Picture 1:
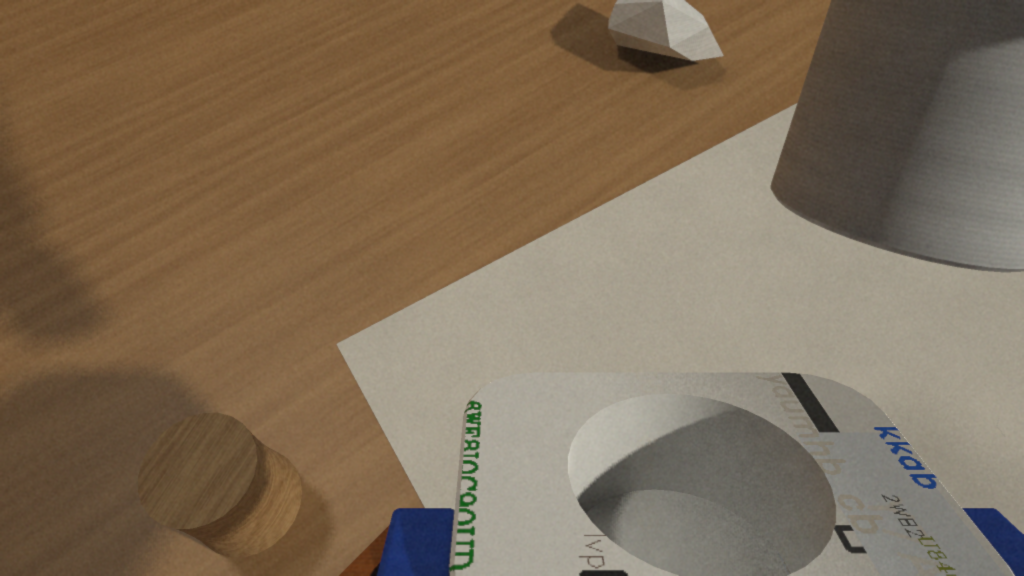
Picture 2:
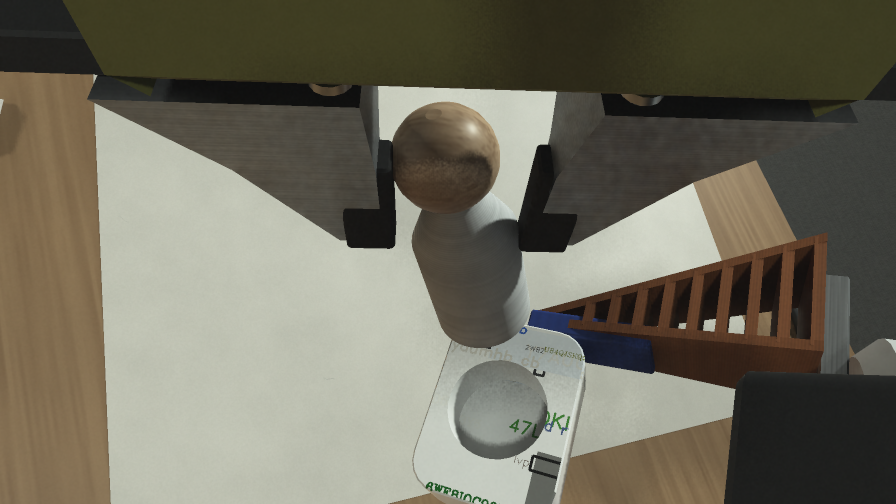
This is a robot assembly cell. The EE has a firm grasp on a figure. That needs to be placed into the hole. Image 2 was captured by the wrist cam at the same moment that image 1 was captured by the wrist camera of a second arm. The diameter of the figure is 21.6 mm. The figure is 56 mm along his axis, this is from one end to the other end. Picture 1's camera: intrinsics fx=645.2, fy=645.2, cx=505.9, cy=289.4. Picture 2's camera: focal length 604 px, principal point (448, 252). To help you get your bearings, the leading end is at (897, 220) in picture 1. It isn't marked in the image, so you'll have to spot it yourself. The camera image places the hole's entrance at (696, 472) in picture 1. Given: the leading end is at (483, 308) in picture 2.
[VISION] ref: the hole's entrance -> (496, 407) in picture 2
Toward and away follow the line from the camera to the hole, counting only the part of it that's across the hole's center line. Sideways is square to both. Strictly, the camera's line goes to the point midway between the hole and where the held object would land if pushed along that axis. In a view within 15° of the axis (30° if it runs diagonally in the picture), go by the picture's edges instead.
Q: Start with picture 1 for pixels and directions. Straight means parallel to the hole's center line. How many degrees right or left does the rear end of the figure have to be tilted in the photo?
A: 6° left.
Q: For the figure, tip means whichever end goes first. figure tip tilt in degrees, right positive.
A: -6
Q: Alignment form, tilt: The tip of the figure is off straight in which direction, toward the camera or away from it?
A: The tip is off straight by 5° toward the camera.
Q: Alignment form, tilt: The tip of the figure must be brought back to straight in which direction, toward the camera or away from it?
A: The tip must be brought back 5° away from the camera.
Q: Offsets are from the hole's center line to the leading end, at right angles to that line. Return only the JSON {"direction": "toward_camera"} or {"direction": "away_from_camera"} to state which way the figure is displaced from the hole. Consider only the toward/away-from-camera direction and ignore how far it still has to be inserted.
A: {"direction": "away_from_camera"}
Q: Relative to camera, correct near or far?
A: Near
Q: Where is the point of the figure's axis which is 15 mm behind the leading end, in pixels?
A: (975, 36)
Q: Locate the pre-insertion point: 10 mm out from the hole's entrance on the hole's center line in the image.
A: (711, 391)
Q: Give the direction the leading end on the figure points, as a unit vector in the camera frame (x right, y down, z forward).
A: [-0.14, 0.89, 0.44]
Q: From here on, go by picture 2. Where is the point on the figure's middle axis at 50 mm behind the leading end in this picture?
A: (441, 143)
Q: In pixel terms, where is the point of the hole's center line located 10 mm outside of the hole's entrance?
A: (491, 394)
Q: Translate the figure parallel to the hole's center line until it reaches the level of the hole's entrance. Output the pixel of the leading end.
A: (498, 351)
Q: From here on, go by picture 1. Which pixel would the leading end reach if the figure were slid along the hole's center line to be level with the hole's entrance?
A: (827, 446)
